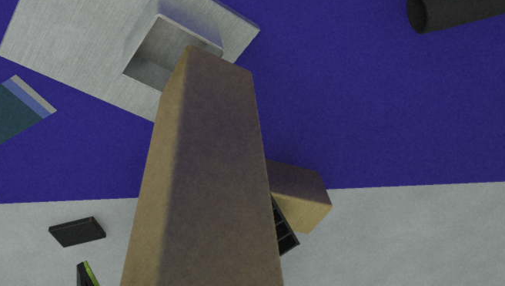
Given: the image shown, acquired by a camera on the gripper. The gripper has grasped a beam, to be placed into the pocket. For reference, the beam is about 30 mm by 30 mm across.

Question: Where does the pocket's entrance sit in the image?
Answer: [171, 62]

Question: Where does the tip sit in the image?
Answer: [205, 86]

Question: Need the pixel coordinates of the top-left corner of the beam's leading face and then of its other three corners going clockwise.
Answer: [187, 42], [254, 73], [220, 125], [158, 99]

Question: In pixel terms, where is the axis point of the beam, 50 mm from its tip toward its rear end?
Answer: [201, 169]

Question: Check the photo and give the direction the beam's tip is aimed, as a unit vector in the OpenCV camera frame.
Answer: [0.02, -0.56, 0.83]

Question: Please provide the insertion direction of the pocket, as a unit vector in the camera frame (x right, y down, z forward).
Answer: [-0.09, -0.61, 0.79]

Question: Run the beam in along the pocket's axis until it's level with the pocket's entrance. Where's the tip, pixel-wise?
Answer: [204, 79]

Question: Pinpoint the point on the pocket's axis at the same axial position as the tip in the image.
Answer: [172, 70]

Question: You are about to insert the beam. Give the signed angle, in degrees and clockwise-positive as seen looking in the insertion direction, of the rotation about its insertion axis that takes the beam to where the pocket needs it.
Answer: +8°

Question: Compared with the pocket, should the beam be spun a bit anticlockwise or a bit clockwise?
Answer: clockwise

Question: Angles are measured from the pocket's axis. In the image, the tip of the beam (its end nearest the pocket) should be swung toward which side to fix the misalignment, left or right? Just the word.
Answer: left

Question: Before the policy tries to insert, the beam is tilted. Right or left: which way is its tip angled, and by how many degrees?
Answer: Right, 6 degrees

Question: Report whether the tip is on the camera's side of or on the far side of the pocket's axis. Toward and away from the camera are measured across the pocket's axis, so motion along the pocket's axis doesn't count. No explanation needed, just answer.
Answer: Far side

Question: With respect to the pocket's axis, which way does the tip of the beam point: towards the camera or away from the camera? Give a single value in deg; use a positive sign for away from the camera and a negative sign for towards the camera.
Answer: +5

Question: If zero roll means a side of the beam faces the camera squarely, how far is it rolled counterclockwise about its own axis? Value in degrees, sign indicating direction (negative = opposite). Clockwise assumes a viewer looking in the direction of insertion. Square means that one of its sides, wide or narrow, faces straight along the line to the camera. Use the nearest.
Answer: -24
